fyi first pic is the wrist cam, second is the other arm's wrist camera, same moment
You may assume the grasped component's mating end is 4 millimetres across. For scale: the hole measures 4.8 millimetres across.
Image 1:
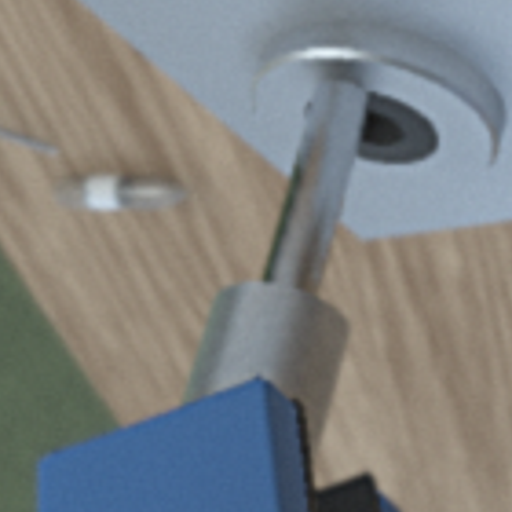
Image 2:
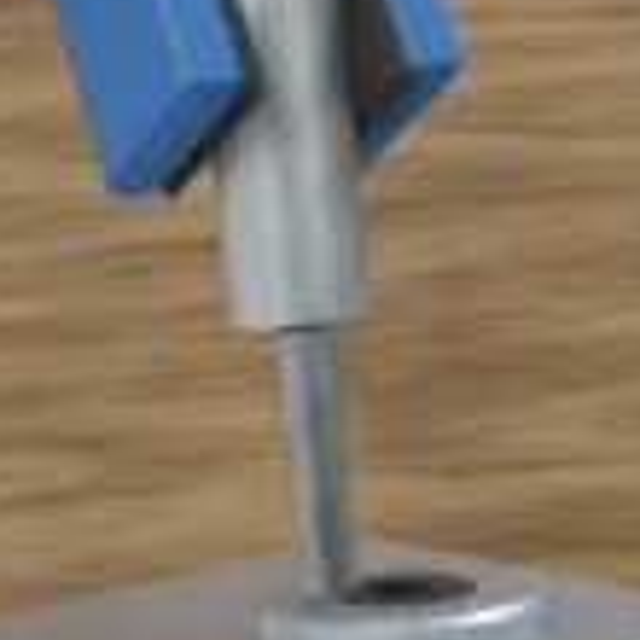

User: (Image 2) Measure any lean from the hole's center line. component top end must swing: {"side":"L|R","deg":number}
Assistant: {"side":"R","deg":2.5}

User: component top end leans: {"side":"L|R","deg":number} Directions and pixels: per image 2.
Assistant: {"side":"L","deg":2.5}

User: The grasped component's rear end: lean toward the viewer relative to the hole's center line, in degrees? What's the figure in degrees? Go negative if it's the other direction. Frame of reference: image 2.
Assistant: -2.8

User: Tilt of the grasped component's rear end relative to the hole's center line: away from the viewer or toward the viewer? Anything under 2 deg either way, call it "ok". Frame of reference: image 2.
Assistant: Away

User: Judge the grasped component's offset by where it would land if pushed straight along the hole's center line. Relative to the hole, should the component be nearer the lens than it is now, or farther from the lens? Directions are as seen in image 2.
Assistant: Farther

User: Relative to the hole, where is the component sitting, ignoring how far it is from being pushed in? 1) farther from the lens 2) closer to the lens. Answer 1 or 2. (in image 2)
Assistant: 2
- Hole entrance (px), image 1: (372, 127)
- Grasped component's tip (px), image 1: (343, 89)
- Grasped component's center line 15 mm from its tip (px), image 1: (293, 277)
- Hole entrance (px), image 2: (402, 590)
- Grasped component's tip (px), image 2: (330, 598)
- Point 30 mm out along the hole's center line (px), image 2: (377, 129)
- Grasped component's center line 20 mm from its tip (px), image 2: (299, 289)
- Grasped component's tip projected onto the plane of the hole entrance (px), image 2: (330, 601)
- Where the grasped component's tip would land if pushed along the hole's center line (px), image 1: (344, 87)

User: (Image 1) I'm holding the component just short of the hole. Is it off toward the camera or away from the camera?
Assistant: It's off toward the camera.

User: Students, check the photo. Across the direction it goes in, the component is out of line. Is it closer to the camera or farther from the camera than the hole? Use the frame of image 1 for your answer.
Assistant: Closer
